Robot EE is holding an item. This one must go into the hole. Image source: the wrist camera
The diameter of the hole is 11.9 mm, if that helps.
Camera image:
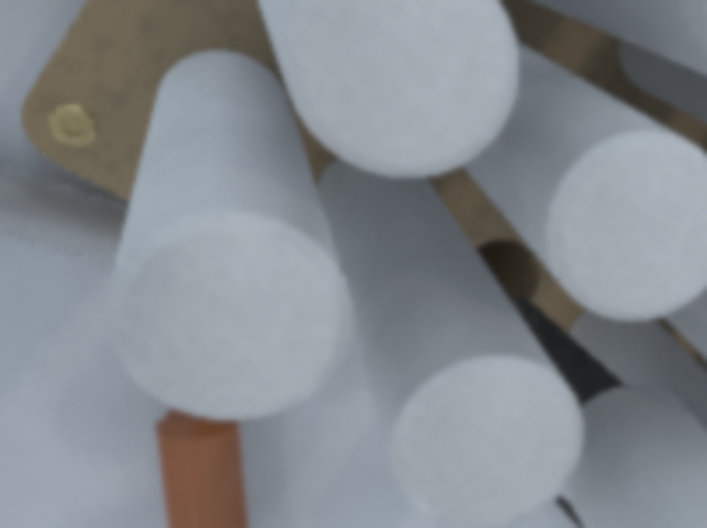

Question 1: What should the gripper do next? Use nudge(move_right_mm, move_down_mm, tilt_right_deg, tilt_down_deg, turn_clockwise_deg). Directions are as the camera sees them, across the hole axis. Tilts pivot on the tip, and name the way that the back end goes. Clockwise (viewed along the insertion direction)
nudge(-0.4, 0.0, 0, 0, 0)
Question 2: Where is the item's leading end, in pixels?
(522, 302)
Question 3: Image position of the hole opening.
(501, 277)
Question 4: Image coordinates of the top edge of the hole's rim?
(497, 239)
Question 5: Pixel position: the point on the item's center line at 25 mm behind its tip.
(570, 371)
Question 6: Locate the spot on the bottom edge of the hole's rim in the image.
(505, 314)
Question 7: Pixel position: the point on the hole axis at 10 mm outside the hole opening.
(516, 299)
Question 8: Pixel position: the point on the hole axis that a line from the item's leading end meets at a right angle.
(519, 303)
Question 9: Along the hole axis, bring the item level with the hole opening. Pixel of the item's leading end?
(504, 276)
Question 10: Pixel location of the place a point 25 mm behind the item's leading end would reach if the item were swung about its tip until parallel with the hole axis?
(570, 371)
